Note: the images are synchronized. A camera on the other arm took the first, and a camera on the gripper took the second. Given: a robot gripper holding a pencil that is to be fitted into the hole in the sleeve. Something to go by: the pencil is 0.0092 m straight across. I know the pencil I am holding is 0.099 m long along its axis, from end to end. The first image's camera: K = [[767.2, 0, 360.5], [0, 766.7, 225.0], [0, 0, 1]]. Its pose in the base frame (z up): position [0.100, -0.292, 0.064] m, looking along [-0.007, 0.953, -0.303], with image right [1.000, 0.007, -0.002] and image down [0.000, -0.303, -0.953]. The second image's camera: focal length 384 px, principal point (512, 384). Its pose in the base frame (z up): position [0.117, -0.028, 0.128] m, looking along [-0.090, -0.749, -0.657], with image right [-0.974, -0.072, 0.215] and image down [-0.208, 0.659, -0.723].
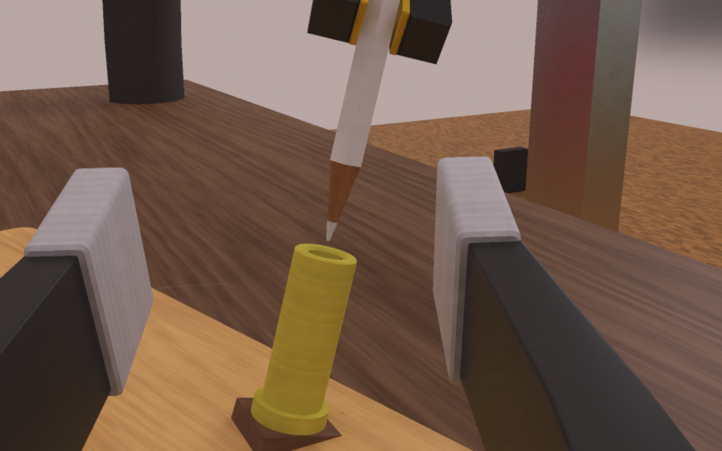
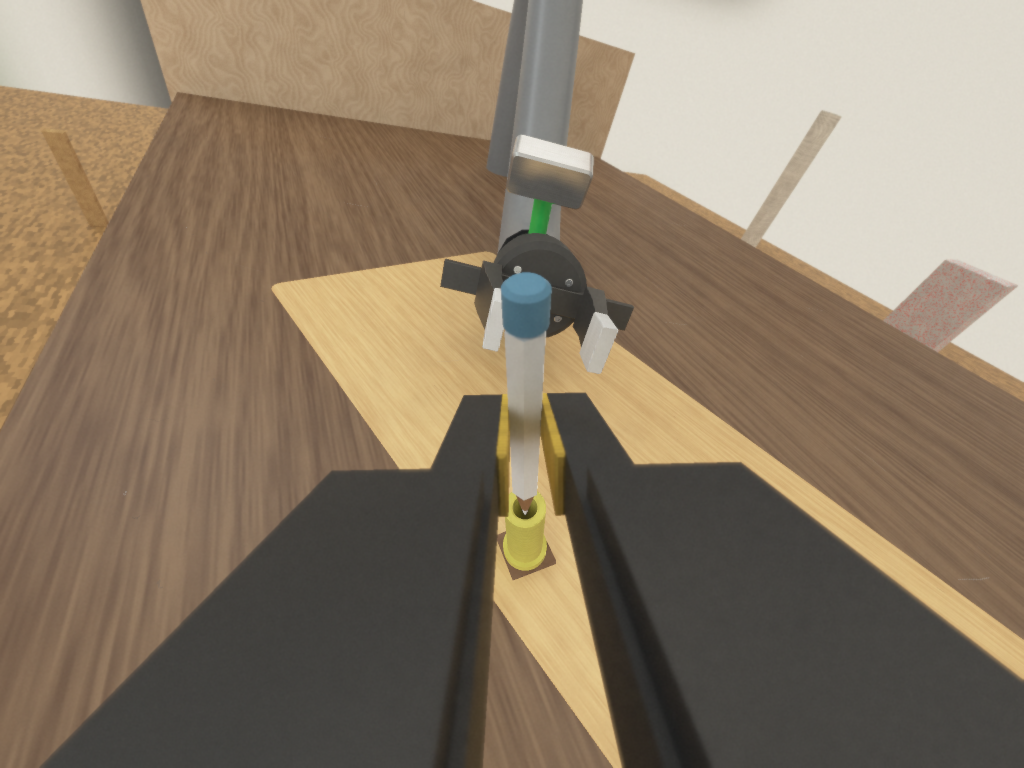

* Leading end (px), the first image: (327, 240)
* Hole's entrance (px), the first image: (326, 252)
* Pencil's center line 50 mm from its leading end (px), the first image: (372, 47)
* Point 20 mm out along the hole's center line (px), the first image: (343, 176)
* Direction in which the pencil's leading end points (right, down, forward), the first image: [-0.23, 0.96, 0.18]
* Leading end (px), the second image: (525, 513)
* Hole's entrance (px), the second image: (525, 506)
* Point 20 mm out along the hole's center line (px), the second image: (525, 481)
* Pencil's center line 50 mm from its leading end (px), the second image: (525, 437)
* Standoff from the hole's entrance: 2.5 mm
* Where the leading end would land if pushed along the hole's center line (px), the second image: (525, 515)
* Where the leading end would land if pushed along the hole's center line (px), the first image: (325, 249)

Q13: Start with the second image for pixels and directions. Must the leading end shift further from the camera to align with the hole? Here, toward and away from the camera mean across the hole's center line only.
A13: Yes

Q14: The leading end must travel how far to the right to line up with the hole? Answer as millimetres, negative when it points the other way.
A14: 0.0

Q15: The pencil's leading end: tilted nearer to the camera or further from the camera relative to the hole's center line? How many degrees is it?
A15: 0 deg

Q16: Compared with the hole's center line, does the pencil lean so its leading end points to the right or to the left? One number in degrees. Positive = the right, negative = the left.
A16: 0

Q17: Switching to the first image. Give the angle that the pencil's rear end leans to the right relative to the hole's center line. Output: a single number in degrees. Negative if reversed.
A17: 0
